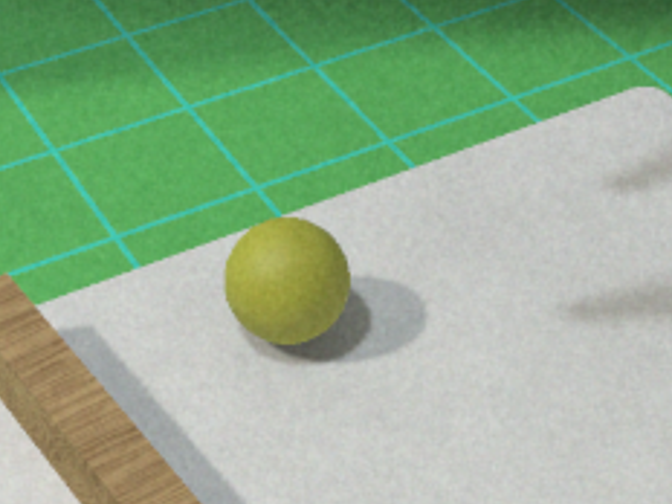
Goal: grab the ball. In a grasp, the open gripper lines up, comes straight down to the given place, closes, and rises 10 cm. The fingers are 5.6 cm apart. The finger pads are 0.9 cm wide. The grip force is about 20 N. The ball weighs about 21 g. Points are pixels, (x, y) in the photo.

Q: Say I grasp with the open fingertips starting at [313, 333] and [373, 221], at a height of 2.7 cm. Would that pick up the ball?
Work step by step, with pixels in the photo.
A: Way in: clear.
The fingers overlap it by 0.7 cm from their tips.
They meet a corner or a slope.
That's too steep for friction to hold.
Answer: No
